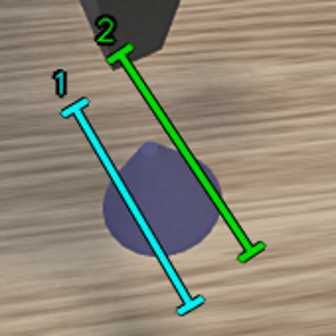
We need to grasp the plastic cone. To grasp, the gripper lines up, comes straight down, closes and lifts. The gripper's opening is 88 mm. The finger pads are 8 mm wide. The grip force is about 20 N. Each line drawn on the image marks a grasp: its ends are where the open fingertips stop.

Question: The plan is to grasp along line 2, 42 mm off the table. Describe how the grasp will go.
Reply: The fingers miss it, and close on air.
